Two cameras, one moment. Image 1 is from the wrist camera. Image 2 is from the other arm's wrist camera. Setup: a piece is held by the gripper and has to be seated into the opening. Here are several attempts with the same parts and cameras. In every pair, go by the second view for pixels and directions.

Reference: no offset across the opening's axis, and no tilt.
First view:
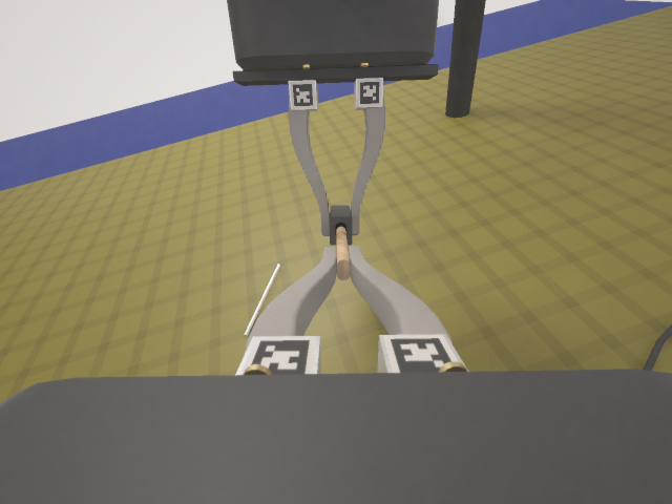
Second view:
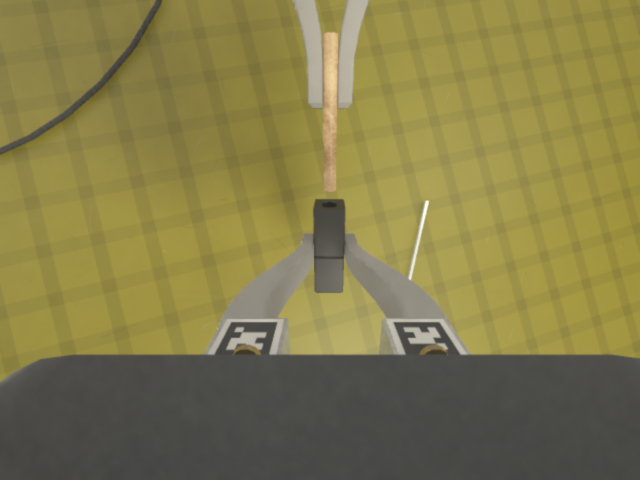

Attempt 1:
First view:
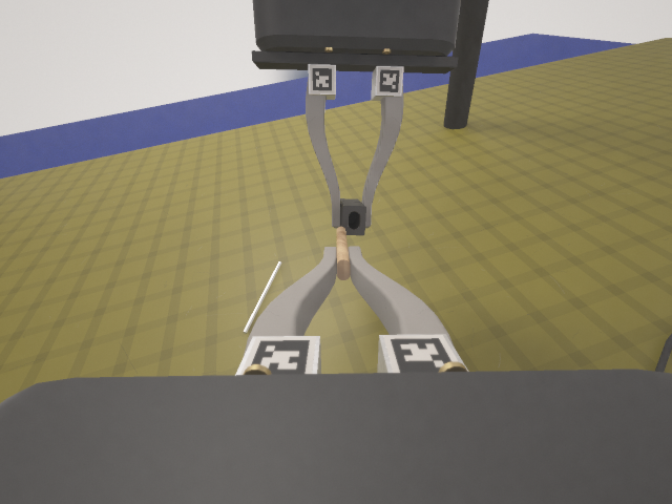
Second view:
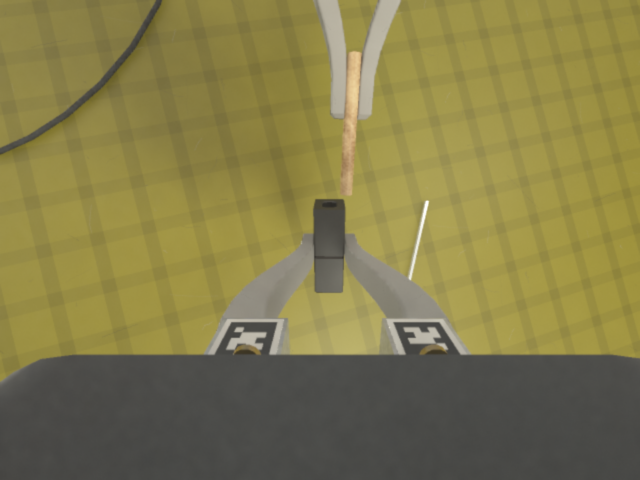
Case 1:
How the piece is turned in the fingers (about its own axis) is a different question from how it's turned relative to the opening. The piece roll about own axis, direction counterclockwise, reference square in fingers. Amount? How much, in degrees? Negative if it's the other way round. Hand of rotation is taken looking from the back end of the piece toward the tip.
0
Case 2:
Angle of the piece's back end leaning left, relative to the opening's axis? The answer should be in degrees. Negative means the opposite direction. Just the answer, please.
-2
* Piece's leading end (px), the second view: (345, 193)
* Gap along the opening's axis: 3.4 mm
